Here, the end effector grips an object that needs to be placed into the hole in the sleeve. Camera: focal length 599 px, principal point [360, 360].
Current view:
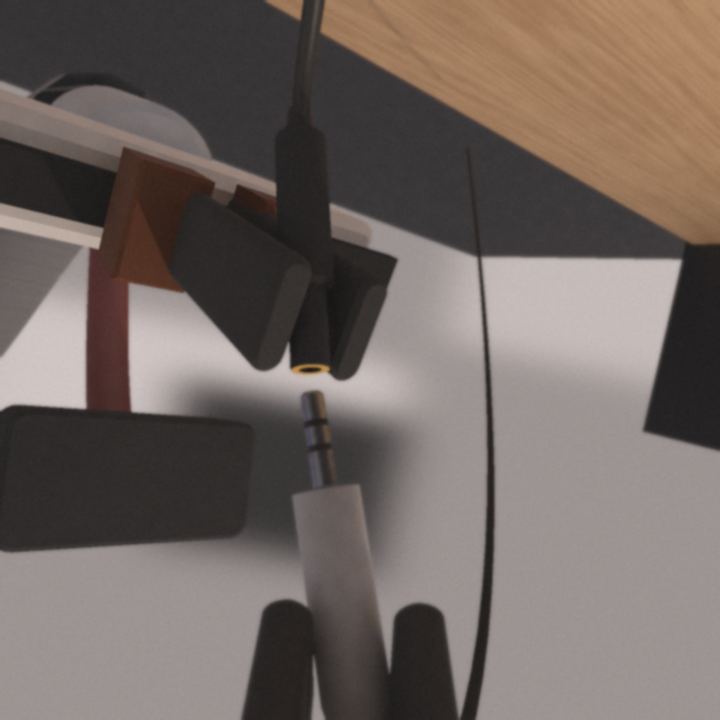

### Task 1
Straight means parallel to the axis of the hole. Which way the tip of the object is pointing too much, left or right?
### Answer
It points too much to the left.
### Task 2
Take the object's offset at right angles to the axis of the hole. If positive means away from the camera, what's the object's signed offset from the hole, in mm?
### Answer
-17.2 mm
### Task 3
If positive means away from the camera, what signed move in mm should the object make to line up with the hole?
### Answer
+17.2 mm
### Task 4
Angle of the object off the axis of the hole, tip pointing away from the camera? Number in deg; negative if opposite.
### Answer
-1.0
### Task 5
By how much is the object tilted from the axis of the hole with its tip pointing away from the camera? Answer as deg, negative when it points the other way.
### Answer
-1.0
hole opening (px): [310, 369]
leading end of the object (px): [311, 392]
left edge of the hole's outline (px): [298, 370]
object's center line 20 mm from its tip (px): [332, 534]
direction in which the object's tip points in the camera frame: [-0.16, -0.95, 0.25]
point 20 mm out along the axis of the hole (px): [315, 485]
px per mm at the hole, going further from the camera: 1.5
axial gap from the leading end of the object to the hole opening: 8.1 mm
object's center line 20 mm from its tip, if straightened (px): [317, 536]
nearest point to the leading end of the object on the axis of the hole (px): [312, 415]
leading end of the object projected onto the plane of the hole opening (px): [309, 338]
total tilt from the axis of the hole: 5.9°
